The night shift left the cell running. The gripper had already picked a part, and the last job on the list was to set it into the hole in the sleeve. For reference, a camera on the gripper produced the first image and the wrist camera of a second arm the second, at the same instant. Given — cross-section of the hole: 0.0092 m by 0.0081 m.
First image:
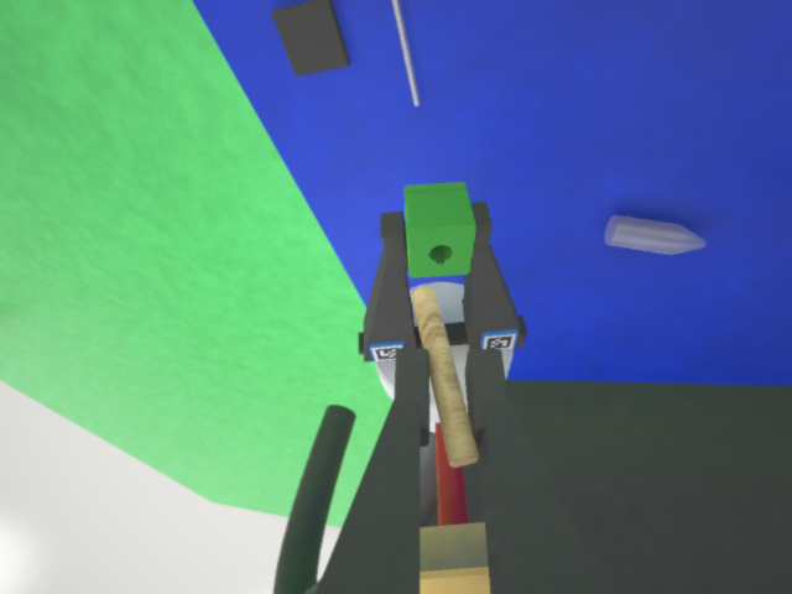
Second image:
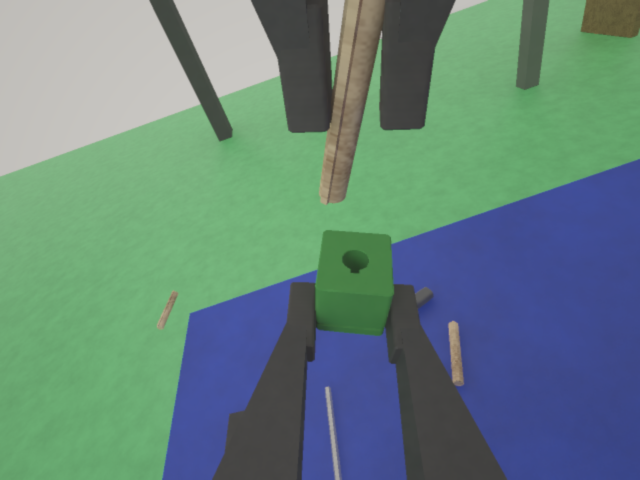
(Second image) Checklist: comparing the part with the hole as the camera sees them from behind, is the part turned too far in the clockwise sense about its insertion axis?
Yes
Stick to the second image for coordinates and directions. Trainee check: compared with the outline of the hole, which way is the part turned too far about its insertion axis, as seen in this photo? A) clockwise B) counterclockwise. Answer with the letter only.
A
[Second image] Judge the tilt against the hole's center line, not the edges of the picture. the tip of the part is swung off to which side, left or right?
left
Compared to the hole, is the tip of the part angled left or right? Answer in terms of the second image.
Left.
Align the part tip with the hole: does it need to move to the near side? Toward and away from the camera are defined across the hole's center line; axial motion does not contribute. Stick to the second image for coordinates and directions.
Yes
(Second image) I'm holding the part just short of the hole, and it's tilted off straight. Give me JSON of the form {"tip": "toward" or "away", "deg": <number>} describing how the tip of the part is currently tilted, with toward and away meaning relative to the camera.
{"tip": "away", "deg": 3}
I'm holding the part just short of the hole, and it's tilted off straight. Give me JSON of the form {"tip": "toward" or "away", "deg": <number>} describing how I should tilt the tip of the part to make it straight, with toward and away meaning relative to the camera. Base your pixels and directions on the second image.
{"tip": "toward", "deg": 3}
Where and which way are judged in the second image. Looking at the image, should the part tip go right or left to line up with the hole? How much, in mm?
8 mm right
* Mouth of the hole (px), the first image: [441, 253]
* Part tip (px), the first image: [423, 292]
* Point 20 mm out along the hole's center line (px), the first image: [448, 300]
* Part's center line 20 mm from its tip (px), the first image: [437, 350]
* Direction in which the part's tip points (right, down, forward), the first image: [-0.16, -0.81, 0.56]
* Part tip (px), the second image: [332, 195]
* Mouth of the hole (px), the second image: [355, 259]
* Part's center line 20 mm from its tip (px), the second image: [343, 128]
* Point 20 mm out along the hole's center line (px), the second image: [361, 208]
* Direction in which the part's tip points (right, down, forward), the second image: [-0.10, 0.64, 0.76]
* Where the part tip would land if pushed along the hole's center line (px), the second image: [330, 246]
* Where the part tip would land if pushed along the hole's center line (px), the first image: [417, 245]
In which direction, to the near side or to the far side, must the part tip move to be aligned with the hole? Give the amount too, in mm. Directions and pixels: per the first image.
6 mm to the far side
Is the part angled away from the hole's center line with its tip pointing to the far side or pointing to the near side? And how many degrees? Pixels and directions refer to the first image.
4° to the near side
